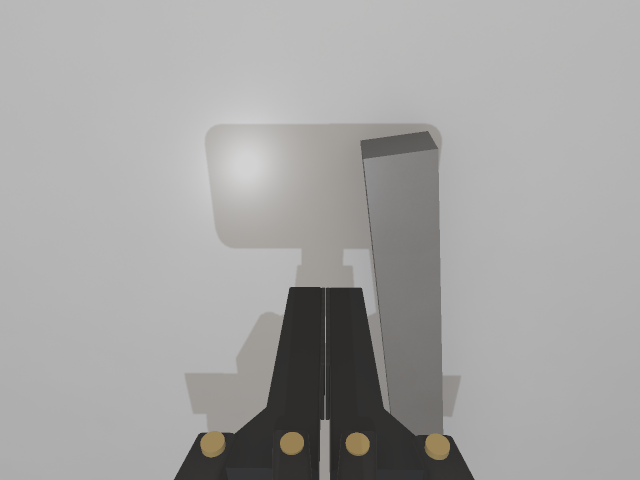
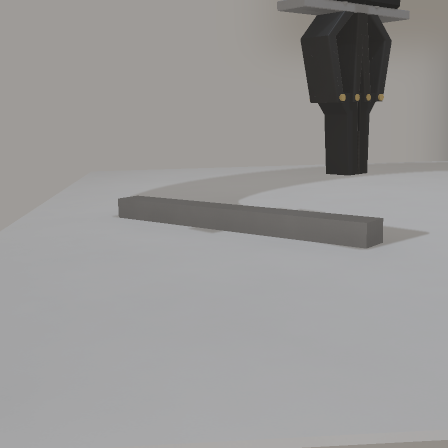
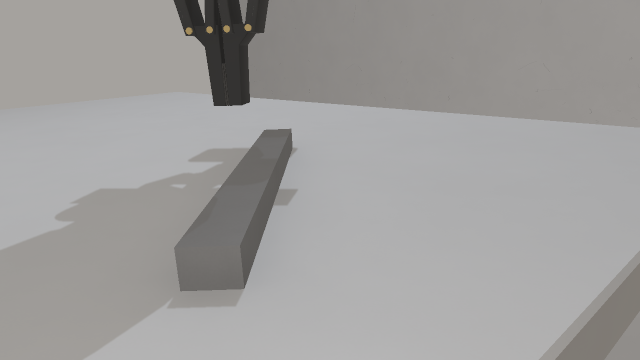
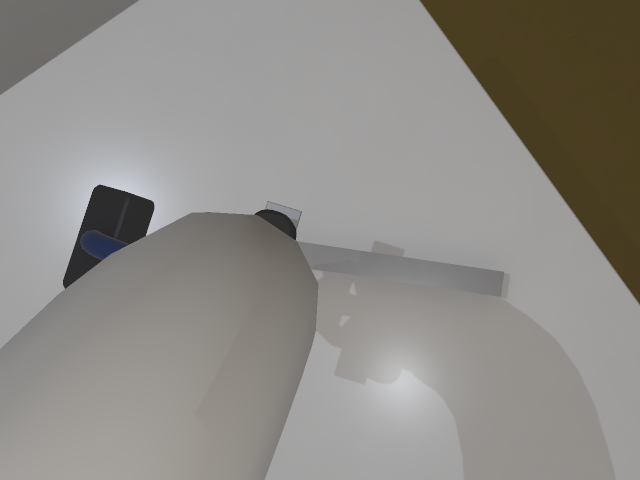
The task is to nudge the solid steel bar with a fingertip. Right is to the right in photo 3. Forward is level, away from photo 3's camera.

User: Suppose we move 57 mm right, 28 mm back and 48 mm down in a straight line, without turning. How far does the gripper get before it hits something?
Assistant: About 45 mm
